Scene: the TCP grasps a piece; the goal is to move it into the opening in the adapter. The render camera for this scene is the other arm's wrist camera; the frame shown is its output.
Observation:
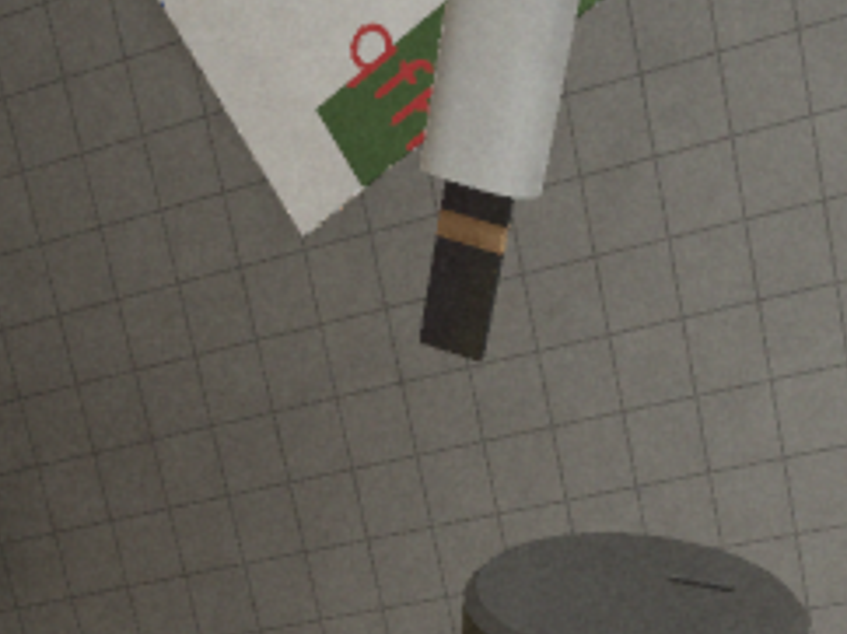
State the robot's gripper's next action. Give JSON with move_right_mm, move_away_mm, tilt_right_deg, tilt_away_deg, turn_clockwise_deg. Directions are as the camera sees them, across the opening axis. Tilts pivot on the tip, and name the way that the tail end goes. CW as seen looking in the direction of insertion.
{"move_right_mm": 23.5, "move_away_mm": -1.9, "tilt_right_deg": -9, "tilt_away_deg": 0, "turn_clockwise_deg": 1}
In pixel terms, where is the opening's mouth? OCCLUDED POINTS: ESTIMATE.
(700, 583)
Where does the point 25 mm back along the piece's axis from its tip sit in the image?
(508, 26)
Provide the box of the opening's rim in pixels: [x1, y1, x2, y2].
[667, 574, 732, 591]
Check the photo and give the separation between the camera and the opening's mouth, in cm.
11.9 cm
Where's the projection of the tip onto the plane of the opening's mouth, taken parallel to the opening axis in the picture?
(447, 555)
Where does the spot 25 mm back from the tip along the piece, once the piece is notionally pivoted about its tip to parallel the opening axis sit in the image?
(457, 17)
